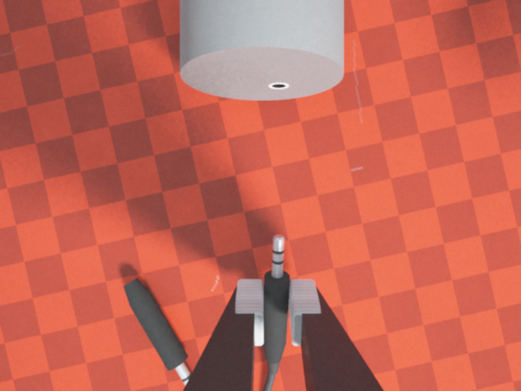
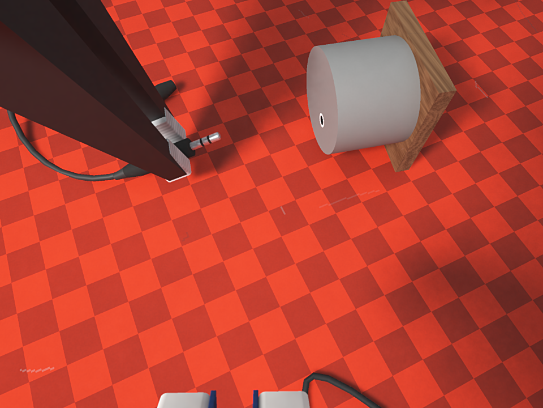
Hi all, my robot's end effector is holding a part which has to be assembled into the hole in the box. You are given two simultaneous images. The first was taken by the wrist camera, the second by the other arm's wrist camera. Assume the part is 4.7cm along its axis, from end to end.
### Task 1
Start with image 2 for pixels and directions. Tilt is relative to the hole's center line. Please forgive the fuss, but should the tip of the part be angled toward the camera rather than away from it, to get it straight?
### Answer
No

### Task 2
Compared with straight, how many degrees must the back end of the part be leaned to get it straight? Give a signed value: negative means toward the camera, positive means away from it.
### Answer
-18°

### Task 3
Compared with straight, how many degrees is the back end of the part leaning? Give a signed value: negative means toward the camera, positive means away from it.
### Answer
+18°

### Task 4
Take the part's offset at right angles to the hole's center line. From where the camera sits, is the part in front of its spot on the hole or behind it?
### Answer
in front

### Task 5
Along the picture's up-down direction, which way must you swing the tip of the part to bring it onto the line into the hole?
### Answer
Downward

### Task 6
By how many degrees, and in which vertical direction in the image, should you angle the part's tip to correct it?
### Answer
12° down

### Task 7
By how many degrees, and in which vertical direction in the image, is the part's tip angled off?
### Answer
12° up
